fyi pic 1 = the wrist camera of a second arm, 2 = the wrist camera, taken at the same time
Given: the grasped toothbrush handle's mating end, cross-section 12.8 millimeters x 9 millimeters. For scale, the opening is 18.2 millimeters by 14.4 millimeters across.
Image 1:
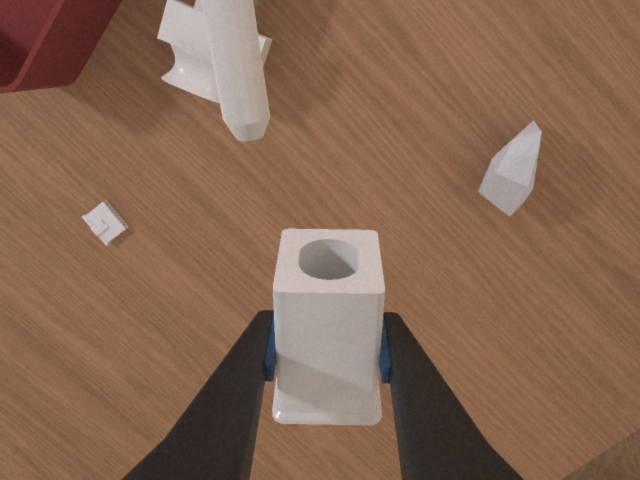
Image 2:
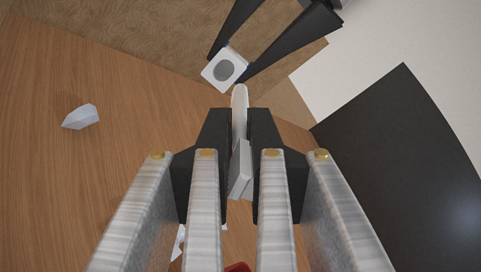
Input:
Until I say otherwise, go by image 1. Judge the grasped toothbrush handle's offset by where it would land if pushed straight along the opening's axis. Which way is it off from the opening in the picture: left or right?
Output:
Left
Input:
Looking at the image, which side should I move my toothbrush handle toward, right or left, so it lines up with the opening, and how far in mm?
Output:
Right, 17 mm
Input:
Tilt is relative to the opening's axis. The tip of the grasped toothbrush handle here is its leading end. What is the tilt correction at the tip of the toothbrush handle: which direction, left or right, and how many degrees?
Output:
Left, 6°
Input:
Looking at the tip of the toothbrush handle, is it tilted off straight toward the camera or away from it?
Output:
Toward
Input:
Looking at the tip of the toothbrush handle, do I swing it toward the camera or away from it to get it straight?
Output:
Away
